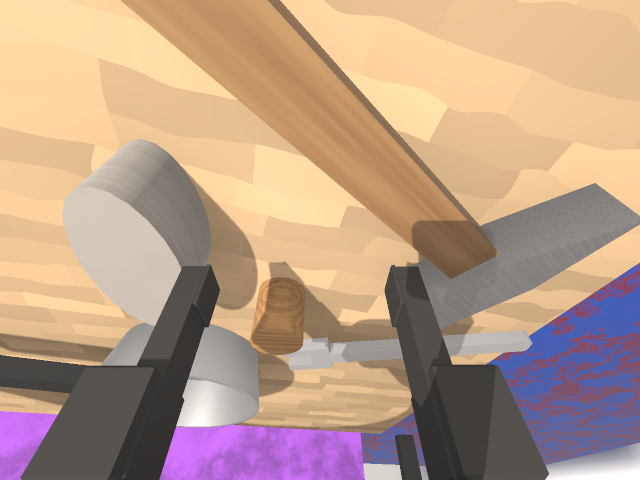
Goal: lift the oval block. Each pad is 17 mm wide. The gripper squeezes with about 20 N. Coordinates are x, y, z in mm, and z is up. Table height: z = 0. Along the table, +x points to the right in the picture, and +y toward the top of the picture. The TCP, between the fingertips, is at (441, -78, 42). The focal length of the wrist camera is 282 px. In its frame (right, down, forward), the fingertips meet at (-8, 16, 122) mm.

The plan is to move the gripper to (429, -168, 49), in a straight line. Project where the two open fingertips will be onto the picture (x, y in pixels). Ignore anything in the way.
(229, 376) and (346, 376)

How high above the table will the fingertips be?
49 mm

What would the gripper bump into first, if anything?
Nothing
